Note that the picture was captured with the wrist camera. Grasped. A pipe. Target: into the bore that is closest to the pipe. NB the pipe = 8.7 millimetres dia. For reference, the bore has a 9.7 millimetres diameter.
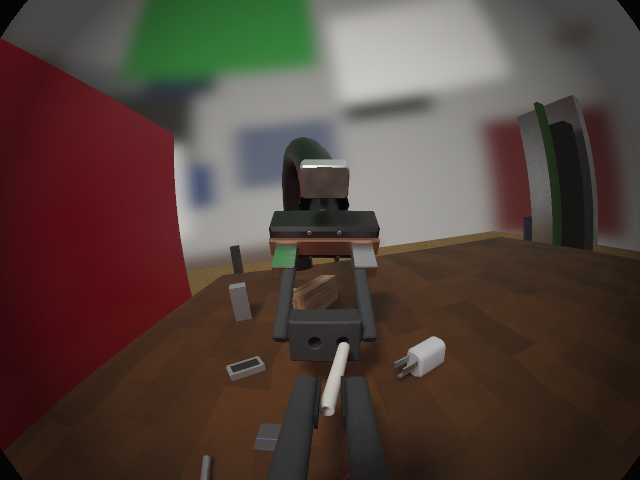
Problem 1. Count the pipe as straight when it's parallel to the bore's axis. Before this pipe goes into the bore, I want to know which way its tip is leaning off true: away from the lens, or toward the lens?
Away from the lens
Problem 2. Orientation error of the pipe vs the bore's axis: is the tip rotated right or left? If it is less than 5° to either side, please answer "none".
right
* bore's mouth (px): (342, 343)
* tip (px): (343, 347)
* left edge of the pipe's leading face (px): (338, 347)
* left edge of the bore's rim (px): (336, 344)
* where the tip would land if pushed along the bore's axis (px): (343, 341)
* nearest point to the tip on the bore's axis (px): (343, 348)
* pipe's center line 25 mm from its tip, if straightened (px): (346, 365)
